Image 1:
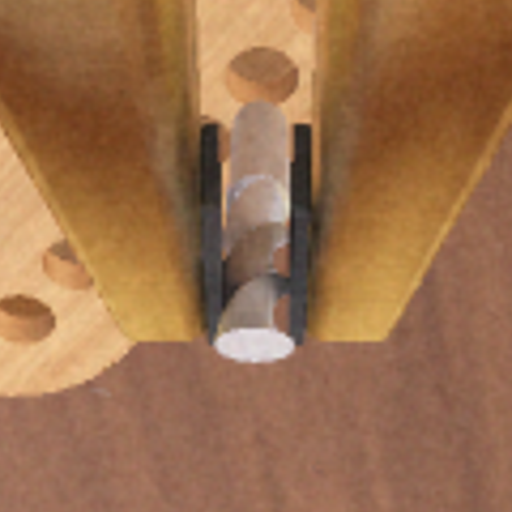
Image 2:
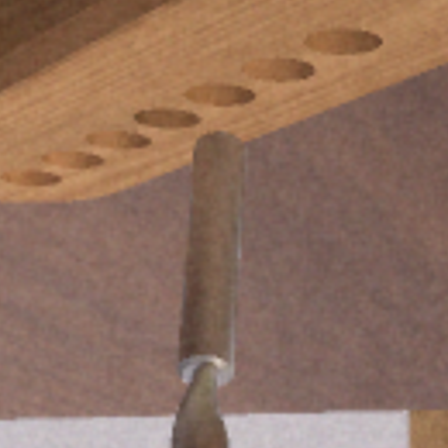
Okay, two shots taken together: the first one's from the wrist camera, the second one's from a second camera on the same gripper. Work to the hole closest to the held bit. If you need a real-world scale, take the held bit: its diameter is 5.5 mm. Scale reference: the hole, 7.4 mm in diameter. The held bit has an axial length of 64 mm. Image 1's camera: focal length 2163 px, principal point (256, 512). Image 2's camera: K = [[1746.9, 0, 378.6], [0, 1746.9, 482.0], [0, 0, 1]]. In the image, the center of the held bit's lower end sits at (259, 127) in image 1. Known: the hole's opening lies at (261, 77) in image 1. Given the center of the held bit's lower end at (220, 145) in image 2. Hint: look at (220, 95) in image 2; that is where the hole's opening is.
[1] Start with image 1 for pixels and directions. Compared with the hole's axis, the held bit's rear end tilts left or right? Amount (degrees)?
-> 0°
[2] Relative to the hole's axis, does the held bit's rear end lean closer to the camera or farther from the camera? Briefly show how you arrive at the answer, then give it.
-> If it were straight, the held bit would be seen about 38° from end-on
It's seen about 13° from end-on
Its rear end leans 38 - 13 = 25° closer to the camera, so its leading end points farther from the camera
Final answer: closer
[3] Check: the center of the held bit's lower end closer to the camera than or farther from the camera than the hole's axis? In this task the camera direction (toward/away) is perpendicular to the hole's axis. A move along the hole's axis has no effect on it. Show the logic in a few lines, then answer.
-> Image 1: leading end at (259, 127), hole at (261, 77)
Image 2: leading end at (220, 145), hole at (220, 95)
Let g be the gap along the axis, d the offset away from image 1's camera, and s the offset to the right in image 1
s ≈ -0.2 mm
In image 1 it looks 4.7 mm out along the axis: 0.6 g + 0.8 d = 4.7
In image 2 it looks 5.1 mm out along the axis: 0.95 g + 0.3 d - 0.03 s = 5.1
Solving: g = 4.6 mm, d = 2.4 mm
Final answer: farther
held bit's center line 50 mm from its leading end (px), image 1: (256, 282)
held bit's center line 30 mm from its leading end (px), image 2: (204, 385)
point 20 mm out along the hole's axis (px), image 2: (219, 286)
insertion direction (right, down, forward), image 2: [0.00, -1.00, 0.09]
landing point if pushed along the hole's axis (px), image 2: (221, 102)
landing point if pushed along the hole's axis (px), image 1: (259, 98)
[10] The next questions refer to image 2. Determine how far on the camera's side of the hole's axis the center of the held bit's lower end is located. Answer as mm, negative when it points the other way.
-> -2.5
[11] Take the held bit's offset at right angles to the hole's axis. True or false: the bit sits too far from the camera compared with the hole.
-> True
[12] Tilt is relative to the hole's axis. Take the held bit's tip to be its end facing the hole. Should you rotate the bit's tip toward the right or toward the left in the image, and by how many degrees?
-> Toward the left, 3°
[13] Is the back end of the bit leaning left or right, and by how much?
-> Left, 3°
